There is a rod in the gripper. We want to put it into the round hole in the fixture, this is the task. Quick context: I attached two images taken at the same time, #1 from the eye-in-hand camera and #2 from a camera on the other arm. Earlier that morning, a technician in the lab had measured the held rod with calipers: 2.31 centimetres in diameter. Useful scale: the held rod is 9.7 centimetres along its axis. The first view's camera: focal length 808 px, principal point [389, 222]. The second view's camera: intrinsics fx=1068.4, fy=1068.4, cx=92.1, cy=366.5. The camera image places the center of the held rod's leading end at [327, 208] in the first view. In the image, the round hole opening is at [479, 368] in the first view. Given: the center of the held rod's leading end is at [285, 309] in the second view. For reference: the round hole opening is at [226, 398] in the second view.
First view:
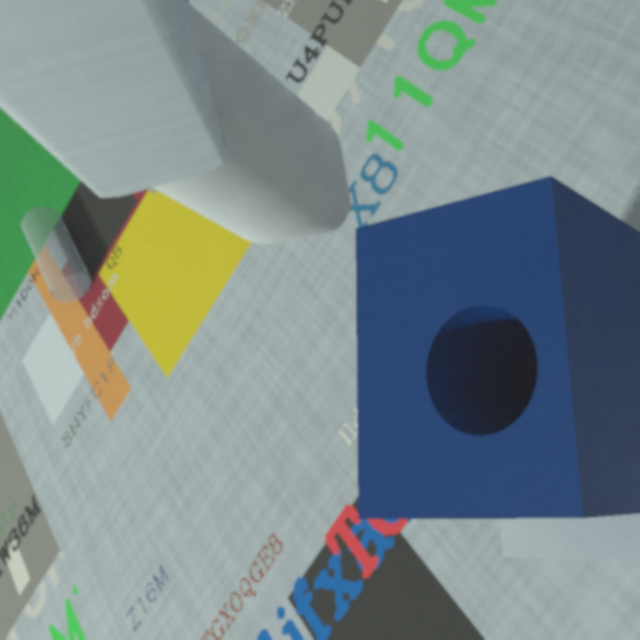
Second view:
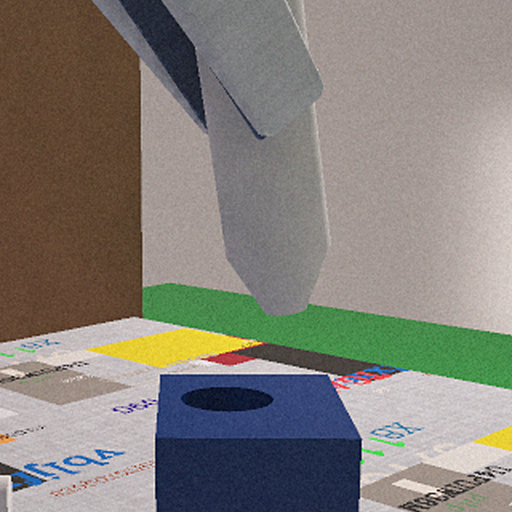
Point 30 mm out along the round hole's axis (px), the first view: [378, 348]
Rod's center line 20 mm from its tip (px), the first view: [257, 160]
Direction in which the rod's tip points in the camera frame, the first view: [0.47, 0.36, 0.80]
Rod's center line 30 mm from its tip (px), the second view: [268, 178]
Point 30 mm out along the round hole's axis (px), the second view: [227, 283]
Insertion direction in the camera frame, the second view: [0.02, 0.97, 0.24]
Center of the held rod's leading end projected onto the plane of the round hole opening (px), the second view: [283, 429]
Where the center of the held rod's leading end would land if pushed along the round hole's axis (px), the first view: [420, 244]
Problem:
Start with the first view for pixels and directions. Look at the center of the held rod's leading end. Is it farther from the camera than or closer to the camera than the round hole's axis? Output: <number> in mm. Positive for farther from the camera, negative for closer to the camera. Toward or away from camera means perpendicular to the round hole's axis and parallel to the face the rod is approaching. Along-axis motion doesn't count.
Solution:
21.2
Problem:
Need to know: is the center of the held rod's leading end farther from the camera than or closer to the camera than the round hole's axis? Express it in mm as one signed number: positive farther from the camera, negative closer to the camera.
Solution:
21.2
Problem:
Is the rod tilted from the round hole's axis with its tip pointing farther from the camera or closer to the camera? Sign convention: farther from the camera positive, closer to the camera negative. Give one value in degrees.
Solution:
6
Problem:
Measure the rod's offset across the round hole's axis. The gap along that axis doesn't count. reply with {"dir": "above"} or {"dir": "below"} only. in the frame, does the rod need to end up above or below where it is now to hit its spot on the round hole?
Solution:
{"dir": "below"}
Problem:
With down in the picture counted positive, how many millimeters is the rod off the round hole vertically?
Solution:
-19.4 mm
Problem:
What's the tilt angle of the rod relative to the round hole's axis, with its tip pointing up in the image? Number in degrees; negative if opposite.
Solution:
-8
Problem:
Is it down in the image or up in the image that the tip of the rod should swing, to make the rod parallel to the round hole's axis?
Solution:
Up
